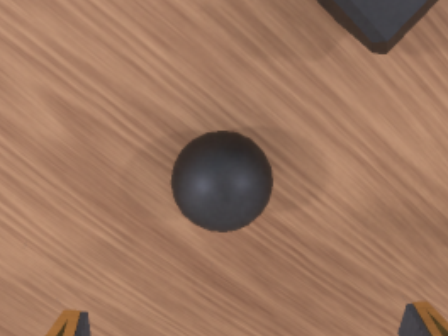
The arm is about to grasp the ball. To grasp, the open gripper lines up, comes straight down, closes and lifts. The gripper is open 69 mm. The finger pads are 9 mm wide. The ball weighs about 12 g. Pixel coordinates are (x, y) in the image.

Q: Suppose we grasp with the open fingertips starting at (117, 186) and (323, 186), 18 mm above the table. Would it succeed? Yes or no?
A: Yes
